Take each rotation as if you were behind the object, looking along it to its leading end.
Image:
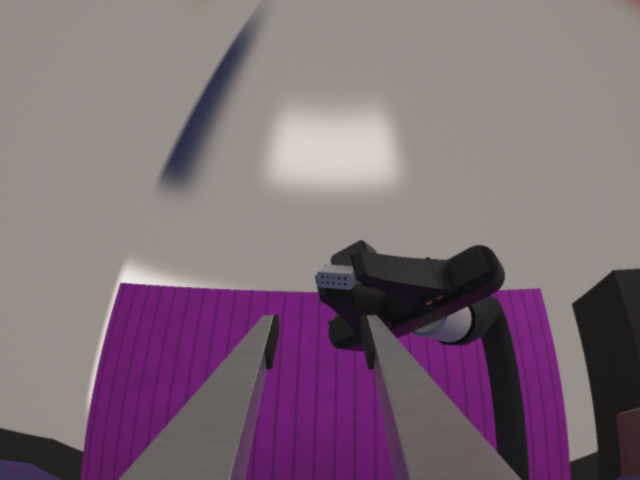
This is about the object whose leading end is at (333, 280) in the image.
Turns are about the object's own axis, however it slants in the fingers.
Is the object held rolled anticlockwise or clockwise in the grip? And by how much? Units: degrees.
Anticlockwise, 32°
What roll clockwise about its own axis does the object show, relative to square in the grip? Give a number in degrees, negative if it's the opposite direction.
-32
